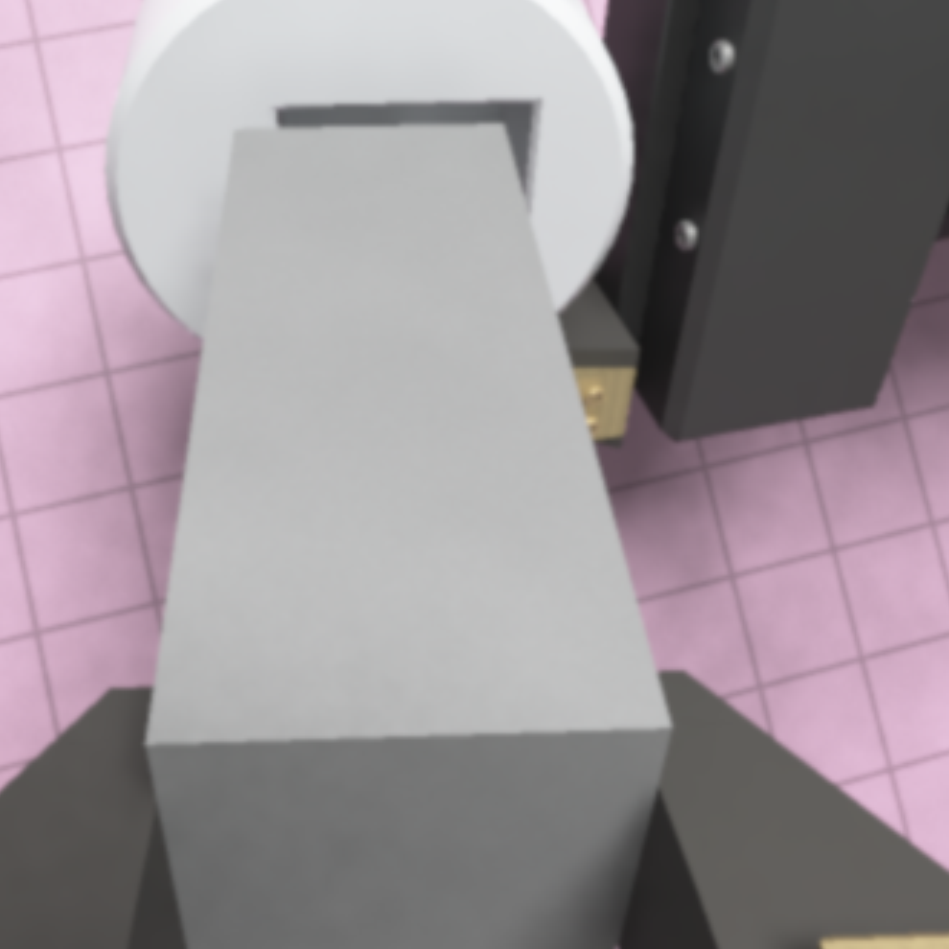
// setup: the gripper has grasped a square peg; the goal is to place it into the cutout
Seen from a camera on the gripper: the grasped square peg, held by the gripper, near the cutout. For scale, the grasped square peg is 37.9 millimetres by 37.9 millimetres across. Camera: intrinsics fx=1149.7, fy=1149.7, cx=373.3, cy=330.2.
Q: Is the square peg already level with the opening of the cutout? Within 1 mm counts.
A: No
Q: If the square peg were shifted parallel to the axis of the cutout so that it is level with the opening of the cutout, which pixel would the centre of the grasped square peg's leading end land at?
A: (366, 200)
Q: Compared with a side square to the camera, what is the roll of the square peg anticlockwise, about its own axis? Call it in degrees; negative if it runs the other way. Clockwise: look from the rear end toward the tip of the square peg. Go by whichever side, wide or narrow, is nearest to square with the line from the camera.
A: -3
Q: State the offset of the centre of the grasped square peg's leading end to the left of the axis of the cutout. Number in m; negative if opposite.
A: 0.0057
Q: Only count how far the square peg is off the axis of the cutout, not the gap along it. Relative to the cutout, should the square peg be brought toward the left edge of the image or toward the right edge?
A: It should be brought toward the right edge.
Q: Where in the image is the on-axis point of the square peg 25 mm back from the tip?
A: (375, 340)
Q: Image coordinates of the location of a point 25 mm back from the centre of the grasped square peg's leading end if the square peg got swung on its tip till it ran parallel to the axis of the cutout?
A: (380, 345)
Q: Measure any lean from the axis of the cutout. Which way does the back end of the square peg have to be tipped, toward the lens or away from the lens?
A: Away from the lens
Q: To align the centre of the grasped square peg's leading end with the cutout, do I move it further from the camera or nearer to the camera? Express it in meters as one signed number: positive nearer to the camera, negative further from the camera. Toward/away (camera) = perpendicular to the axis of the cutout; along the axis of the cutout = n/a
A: -0.0042
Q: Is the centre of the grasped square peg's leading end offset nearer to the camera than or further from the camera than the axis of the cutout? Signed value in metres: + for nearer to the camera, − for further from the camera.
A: 0.0042
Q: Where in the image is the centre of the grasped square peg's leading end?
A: (370, 241)
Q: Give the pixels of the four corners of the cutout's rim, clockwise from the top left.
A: (275, 111), (535, 104), (515, 310), (288, 318)
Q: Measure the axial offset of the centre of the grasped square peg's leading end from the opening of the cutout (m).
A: 0.0115
